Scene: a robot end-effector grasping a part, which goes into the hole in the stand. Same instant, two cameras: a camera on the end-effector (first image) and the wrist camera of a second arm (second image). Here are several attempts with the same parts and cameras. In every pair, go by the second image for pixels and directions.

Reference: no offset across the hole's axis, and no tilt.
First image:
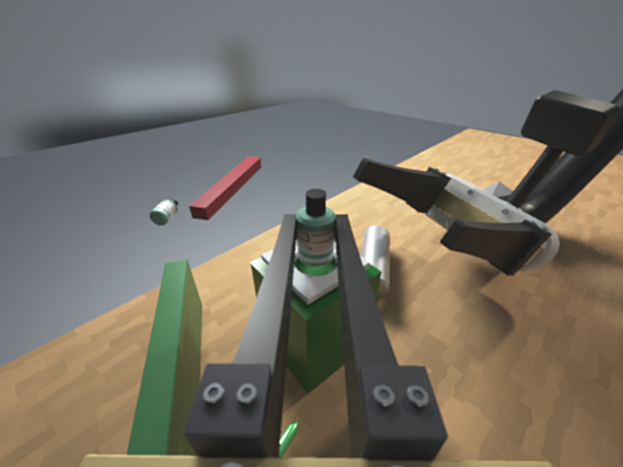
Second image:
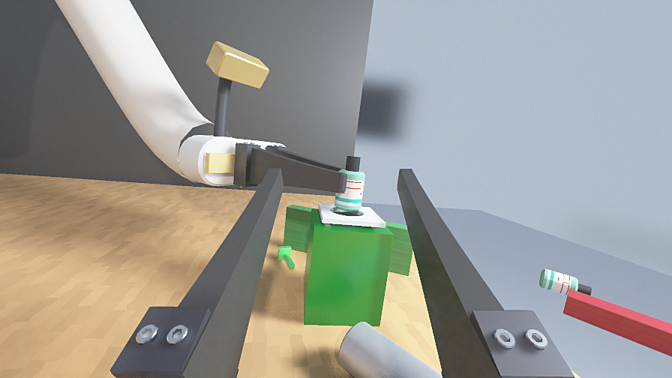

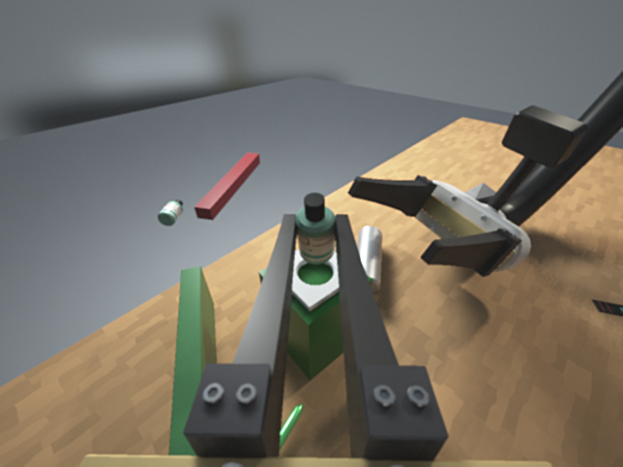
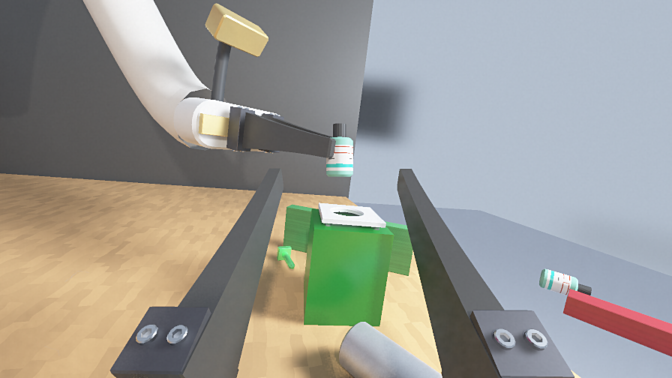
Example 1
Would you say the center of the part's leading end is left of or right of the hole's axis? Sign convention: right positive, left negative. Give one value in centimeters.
-1.00
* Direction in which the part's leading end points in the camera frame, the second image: [0.00, 1.00, 0.04]

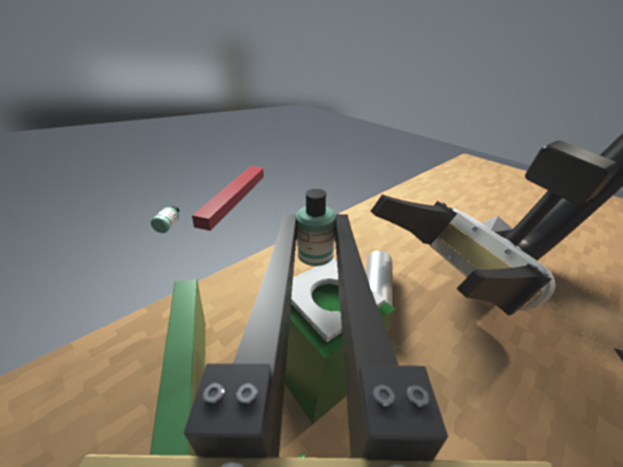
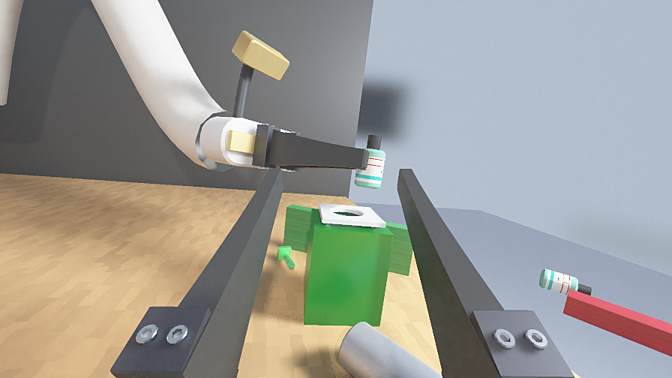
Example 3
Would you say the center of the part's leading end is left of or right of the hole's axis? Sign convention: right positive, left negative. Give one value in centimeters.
1.44
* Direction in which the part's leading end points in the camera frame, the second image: [-0.15, 0.99, 0.07]

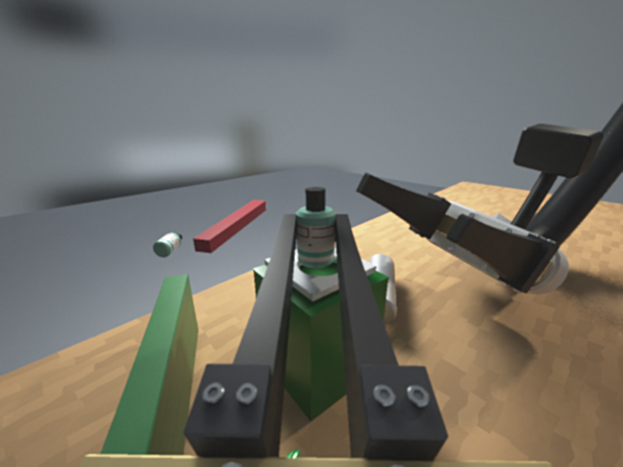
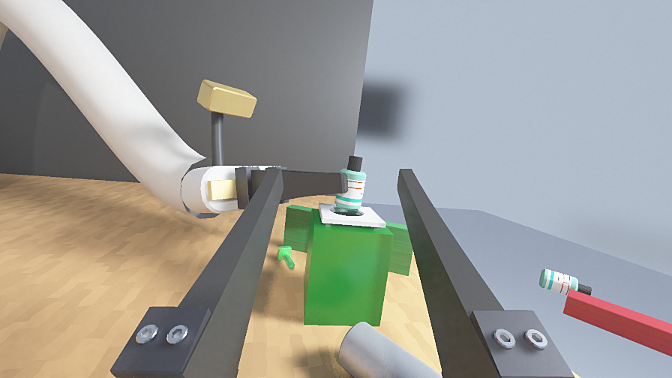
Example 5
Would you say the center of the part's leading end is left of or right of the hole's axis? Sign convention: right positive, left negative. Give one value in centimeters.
-0.02
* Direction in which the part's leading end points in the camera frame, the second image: [-0.16, 0.97, 0.16]
